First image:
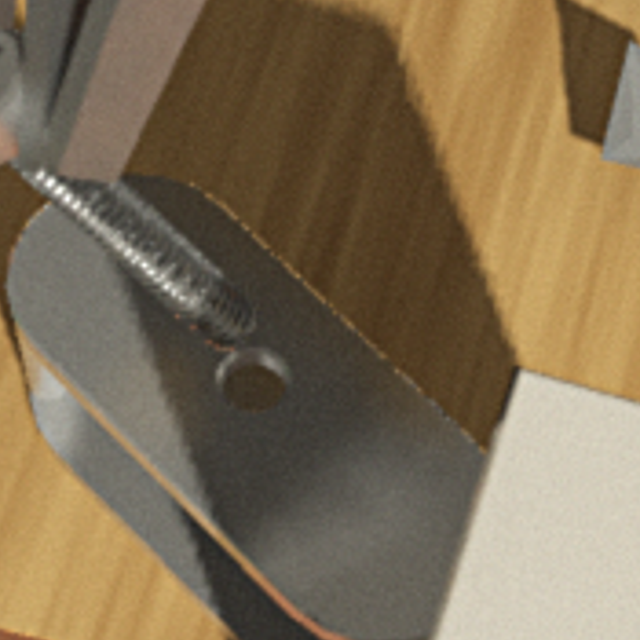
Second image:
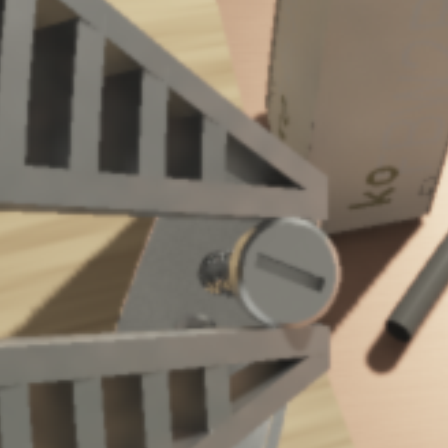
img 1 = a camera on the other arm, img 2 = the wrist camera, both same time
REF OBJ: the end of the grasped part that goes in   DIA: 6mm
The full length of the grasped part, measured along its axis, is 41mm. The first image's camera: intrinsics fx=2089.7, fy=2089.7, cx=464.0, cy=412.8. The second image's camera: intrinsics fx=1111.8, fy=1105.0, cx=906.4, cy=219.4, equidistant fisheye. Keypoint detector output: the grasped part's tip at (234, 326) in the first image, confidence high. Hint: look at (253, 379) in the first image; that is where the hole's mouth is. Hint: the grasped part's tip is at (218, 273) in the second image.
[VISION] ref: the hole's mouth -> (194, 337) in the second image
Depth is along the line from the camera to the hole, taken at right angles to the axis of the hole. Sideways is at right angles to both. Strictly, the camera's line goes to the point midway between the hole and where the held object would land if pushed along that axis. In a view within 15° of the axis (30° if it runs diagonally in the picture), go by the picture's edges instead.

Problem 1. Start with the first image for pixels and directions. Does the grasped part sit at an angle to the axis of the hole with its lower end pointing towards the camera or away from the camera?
Towards
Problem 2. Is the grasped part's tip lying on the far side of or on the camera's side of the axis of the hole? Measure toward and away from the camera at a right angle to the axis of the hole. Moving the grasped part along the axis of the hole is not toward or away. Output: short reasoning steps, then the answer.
The first image: lower end at (234, 326), hole at (253, 379)
The second image: lower end at (218, 273), hole at (194, 337)
Let g be the gap along the axis, d the offset away from the first image's camera, and s the offset to the right in the first image
s ≈ -1.9 mm
In the first image it looks 5.3 mm out along the axis: 0.47 g + 0.88 d + 0.01 s = 5.3
In the second image it looks 8.2 mm out along the axis: 0.45 g - 0.42 d + 0.79 s = 8.2
Solving: g = 18.2 mm, d = -3.7 mm
So: Camera's side
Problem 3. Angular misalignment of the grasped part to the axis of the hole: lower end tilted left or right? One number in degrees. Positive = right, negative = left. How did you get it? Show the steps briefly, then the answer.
Lower end at (234, 326)
30 mm back along its center line: (50, 156)
If it were straight, that would be at (228, 152)
The difference has a component of 180.7 px left
At about 11.66 px/mm, that's 180.7 / 11.66 = 15.5 mm
Its upper end leans asin(15.5 / 30) = 31° that way, so its lower end points right
So: 31
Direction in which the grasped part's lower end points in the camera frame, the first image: [0.45, 0.46, 0.76]
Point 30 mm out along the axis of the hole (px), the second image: (186, 228)
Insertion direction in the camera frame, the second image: [-0.49, 0.54, 0.69]
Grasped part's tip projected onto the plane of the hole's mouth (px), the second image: (220, 334)
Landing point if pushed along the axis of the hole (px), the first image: (237, 410)
